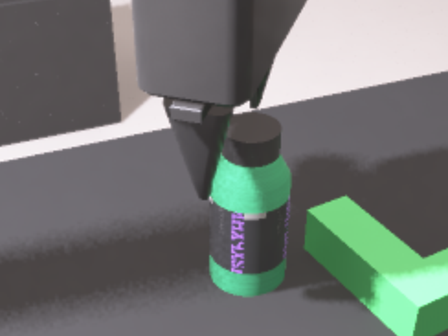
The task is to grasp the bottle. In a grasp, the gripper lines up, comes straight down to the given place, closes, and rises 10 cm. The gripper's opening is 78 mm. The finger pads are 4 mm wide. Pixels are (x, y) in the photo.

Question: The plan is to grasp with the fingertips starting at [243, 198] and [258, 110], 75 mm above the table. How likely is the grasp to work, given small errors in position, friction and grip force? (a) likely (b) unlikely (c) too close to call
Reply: a
